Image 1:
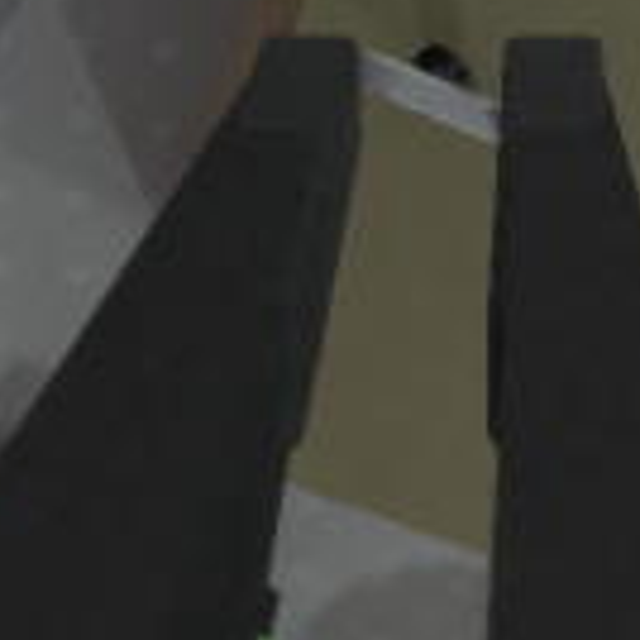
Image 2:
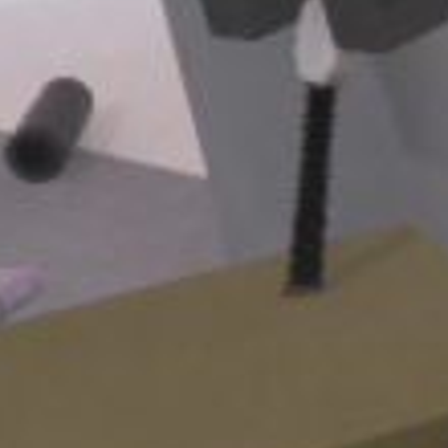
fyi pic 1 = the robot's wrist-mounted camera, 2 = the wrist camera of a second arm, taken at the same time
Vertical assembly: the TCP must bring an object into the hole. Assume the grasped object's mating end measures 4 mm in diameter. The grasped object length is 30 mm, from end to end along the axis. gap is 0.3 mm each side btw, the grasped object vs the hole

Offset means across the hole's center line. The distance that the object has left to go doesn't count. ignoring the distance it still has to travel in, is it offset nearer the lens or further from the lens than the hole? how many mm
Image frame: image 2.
nearer the lens, 2 mm

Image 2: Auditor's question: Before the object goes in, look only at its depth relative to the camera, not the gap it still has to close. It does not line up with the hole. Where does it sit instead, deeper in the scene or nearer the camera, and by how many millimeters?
Nearer the camera, 2 mm

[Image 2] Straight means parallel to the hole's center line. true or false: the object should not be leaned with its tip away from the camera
false

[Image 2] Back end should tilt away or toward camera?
toward

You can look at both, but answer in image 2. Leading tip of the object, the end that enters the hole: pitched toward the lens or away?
Toward the lens

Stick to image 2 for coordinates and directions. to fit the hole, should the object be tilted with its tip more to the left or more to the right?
right

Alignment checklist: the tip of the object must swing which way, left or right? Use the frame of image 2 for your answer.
right
